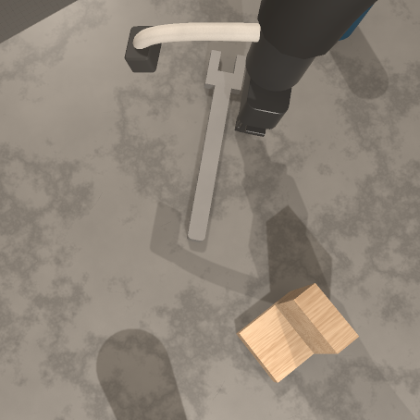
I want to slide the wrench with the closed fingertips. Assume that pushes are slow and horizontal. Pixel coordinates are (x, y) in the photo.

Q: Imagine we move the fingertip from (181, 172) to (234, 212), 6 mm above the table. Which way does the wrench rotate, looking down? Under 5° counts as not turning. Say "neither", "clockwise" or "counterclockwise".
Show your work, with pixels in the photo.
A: In the photo, it goes mostly right.
The center of mass is at (213, 136).
The push's line passes below the center of mass.
Pushing right, below the center of mass, turns it counterclockwise.
Answer: counterclockwise
